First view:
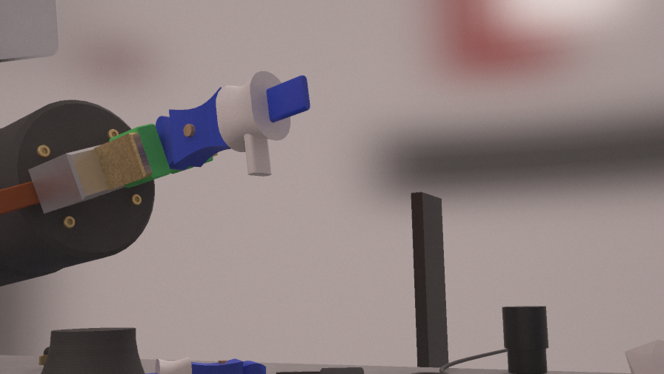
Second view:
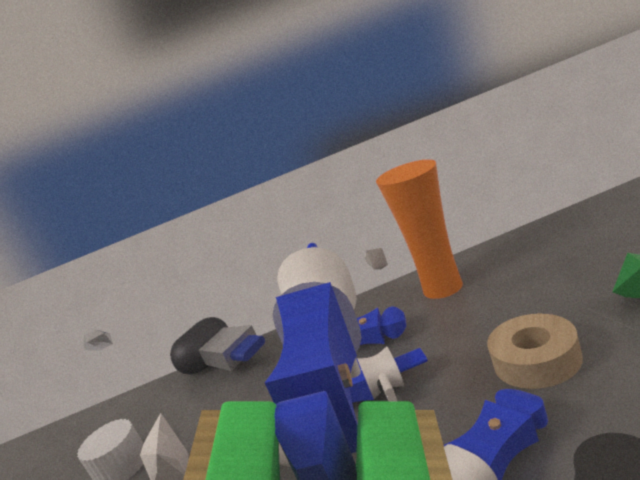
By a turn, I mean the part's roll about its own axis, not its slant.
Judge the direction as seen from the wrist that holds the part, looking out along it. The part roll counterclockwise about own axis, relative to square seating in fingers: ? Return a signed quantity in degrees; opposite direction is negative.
18
